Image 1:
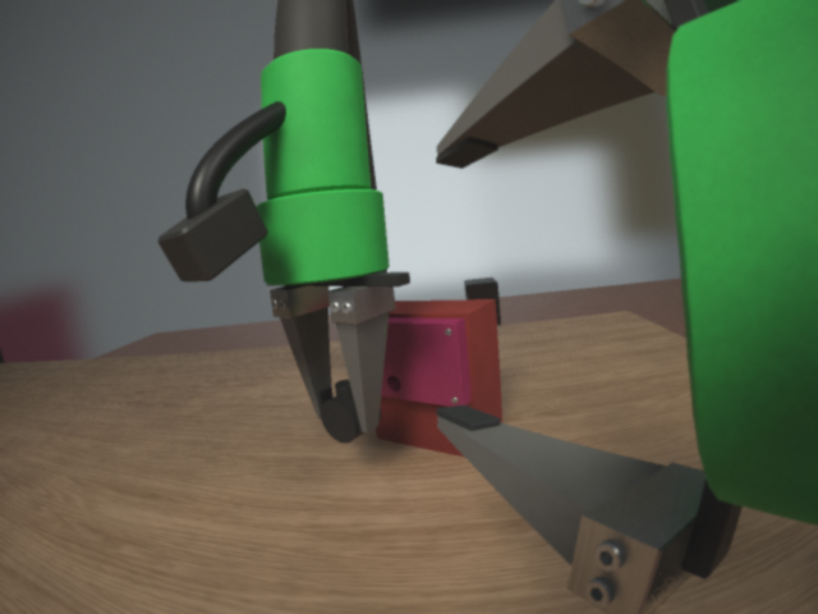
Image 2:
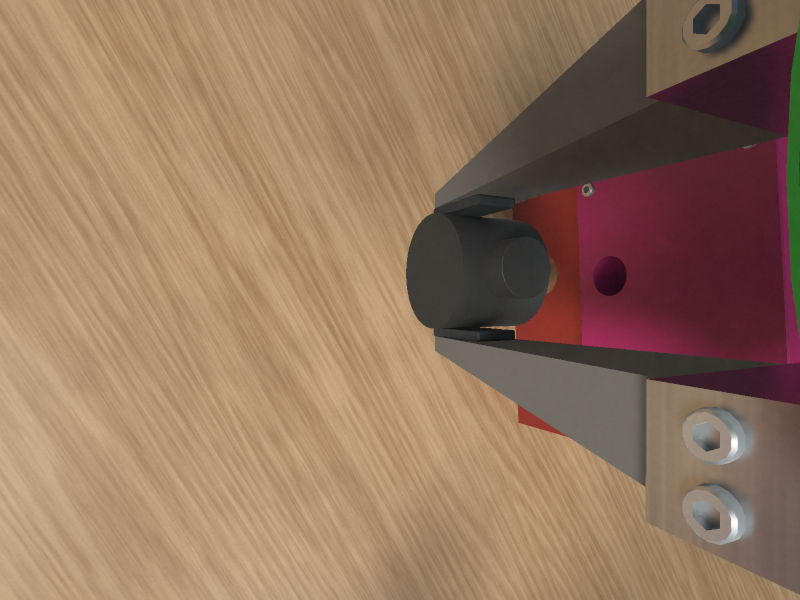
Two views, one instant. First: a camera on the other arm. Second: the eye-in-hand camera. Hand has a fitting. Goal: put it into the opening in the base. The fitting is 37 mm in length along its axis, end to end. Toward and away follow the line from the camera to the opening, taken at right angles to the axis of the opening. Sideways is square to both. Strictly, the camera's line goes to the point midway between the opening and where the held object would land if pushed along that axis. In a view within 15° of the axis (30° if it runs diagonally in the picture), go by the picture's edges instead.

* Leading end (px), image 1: (373, 399)
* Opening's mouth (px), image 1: (393, 383)
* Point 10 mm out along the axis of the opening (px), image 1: (385, 388)
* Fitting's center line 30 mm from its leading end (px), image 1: (344, 417)
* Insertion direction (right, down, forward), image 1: [0.54, -0.21, 0.81]
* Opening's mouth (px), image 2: (609, 276)
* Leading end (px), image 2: (543, 274)
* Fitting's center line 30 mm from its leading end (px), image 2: (454, 271)
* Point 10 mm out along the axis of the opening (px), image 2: (585, 275)
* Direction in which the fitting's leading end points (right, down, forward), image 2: [0.90, 0.00, 0.43]
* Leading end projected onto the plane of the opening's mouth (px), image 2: (602, 276)
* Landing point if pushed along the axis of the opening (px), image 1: (394, 386)
